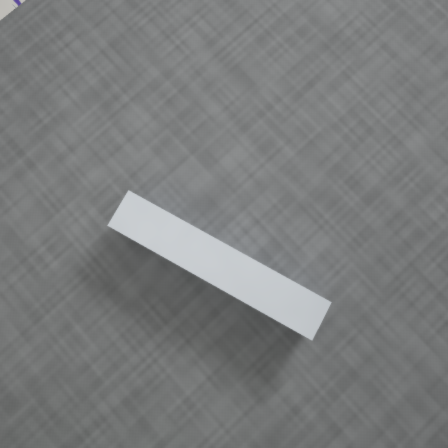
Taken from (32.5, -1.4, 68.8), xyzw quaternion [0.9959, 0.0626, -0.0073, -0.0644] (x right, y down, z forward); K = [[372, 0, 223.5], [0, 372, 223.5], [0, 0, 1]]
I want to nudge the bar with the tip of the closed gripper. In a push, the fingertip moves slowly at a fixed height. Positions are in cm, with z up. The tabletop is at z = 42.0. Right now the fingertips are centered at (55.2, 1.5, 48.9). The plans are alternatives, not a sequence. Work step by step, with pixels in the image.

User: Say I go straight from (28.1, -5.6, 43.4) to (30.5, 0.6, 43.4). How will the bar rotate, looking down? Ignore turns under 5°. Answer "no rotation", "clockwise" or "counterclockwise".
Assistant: Center of mass: (218, 263)
Path: (152, 327) to (201, 240)
Looking along the push, its line passes 1.8 cm left of the center of mass.
Pushing on the left turns it clockwise.
Answer: clockwise

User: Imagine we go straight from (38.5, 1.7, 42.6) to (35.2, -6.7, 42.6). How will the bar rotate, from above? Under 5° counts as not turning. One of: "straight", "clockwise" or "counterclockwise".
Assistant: Center of mass: (218, 263)
Path: (316, 238) to (255, 355)
Looking along the push, its line passes 5.2 cm left of the center of mass.
Pushing on the left turns it clockwise.
Answer: clockwise

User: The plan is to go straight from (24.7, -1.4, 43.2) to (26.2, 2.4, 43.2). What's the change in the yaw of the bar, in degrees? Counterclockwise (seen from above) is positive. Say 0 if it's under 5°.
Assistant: Center of mass: (218, 263)
Path: (113, 257) to (143, 205)
Looking along the push, its line passes 6.5 cm left of the center of mass.
Pushing on the left turns it clockwise.
Answer: -17
